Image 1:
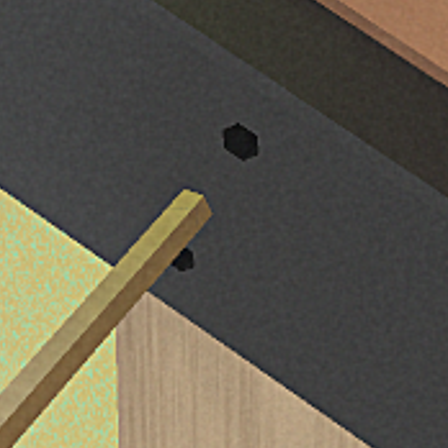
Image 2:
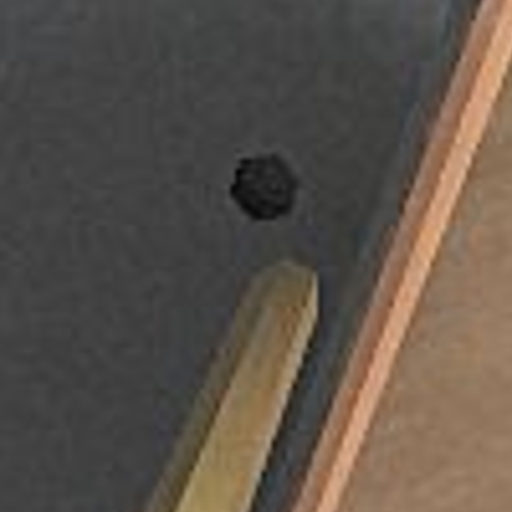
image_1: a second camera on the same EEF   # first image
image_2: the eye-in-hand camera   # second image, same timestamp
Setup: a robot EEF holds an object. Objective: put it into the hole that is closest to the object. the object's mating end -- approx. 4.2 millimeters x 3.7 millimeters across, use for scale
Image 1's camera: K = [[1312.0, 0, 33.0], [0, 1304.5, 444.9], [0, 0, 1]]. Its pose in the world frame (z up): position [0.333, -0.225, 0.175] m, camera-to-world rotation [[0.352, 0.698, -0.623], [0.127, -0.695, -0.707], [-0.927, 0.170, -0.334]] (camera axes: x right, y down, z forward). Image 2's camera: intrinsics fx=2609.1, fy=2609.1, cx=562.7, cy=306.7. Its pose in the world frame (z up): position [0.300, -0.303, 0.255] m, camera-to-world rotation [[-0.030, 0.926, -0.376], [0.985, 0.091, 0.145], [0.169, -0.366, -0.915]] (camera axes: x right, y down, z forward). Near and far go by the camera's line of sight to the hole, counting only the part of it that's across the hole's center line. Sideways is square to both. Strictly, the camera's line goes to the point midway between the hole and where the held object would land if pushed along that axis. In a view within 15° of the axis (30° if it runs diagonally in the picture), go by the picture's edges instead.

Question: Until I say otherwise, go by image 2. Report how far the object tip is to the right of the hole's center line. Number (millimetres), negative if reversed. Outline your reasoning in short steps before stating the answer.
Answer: Tip at (287,291), hole at (264,188)
Gap along the axis ≈ 15.7 mm
Pushed straight in, it lands at (326,234)
Its miss has a component of 60.3 px right
Scale that way ≈ 15.47 px/mm
Offset = 60.3 / 15.47 = 3.9 mm
=> 3.9
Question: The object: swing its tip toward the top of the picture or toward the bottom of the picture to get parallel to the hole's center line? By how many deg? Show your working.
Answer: Tip at (287,291)
30 mm back along its center line: (222,450)
If it were straight, that would be at (186,436)
The difference has a component of 13.8 px toward the bottom of the picture
At about 20.31 px/mm, that's 13.8 / 20.31 = 0.7 mm
Its rear end leans asin(0.7 / 30) = 1° that way, so its tip points toward the top of the picture
=> Down, 1°
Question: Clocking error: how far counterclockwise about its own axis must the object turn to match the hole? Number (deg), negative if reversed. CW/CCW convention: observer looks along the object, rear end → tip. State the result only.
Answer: -21
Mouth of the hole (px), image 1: (240,142)
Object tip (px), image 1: (194,206)
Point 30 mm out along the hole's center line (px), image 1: (92,313)
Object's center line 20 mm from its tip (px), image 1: (89,325)
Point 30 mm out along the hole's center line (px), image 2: (169,296)
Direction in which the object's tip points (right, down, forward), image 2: [0.00, -0.26, 0.97]
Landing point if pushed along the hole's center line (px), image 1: (268,120)
